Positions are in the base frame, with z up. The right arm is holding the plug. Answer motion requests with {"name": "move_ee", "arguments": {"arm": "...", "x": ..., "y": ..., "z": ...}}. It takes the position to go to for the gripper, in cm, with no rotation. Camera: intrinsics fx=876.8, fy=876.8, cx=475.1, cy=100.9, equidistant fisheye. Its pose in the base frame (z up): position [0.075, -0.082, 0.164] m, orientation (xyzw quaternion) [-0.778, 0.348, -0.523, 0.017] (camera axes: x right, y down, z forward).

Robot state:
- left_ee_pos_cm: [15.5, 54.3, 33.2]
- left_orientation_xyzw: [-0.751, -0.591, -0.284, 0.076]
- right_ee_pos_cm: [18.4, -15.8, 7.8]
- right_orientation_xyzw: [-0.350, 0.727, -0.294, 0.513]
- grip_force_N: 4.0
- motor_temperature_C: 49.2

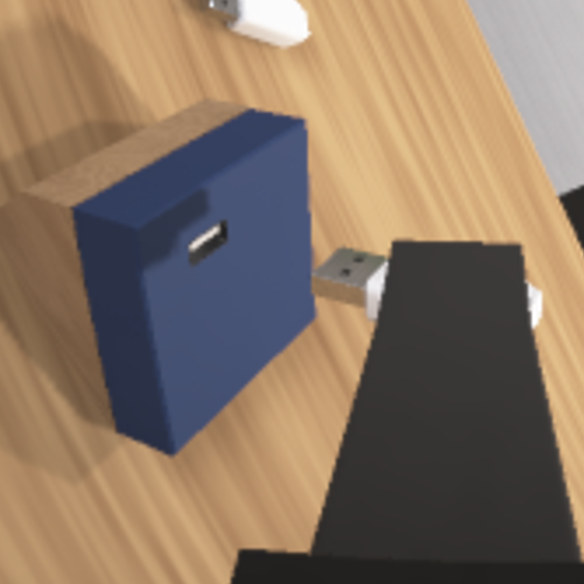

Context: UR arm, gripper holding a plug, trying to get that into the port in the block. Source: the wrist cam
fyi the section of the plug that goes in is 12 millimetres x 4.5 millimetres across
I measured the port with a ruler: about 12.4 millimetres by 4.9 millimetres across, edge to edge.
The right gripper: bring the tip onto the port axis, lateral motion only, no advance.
{"name": "move_ee", "arguments": {"arm": "right", "x": 18.2, "y": -15.7, "z": 7.8}}
